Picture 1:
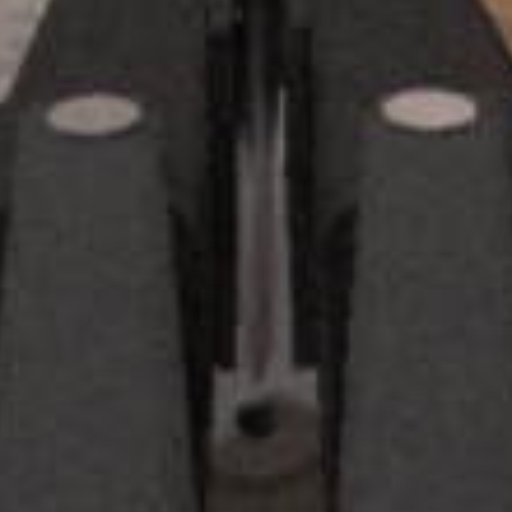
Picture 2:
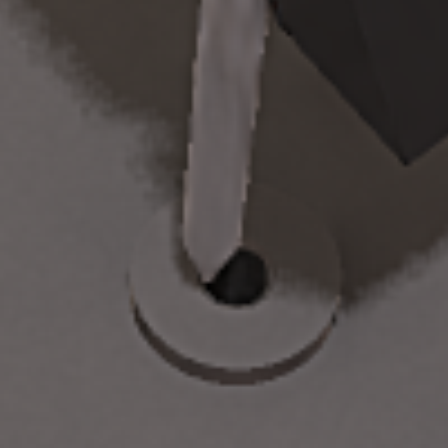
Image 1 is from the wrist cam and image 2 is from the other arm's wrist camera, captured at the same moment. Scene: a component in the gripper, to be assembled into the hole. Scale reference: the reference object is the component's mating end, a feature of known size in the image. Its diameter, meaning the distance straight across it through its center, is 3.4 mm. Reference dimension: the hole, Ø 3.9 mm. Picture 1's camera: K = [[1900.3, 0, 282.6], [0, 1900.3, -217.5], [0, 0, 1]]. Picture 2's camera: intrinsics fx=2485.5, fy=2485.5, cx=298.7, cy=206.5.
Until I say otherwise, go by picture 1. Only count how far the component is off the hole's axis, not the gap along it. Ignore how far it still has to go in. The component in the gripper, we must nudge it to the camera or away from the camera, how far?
To the camera, 2 mm.
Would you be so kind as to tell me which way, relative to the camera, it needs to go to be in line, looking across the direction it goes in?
Toward the camera
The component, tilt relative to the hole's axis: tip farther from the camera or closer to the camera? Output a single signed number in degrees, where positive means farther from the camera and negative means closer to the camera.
+2
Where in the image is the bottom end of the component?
(257, 382)
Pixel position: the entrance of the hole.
(257, 418)
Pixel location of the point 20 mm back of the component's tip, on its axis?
(258, 211)
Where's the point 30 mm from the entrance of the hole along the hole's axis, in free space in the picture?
(252, 143)
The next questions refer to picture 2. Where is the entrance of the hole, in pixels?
(236, 273)
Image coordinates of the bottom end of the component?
(206, 279)
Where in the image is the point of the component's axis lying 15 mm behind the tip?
(221, 139)
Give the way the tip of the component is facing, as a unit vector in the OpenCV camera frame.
[-0.08, 0.52, 0.85]
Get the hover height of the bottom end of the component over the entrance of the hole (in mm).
2
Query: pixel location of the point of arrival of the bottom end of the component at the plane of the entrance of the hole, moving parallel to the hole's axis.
(205, 293)
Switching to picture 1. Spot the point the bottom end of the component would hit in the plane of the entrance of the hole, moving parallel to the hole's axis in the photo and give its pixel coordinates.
(257, 397)
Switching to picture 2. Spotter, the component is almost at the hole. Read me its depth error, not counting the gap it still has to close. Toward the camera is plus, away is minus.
+2 mm
